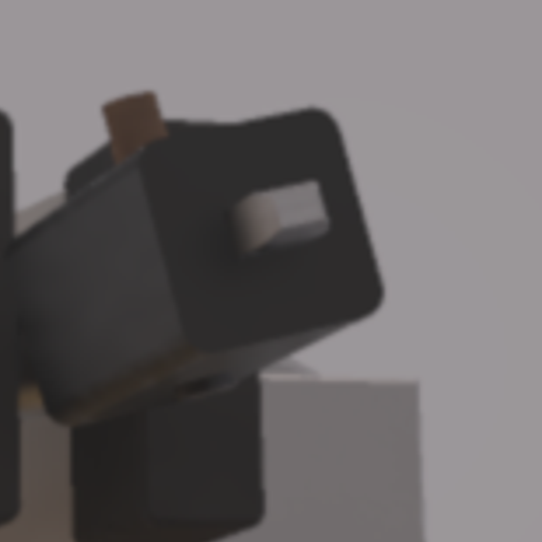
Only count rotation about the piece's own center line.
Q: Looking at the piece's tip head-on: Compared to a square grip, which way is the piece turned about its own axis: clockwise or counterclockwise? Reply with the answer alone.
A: Counterclockwise
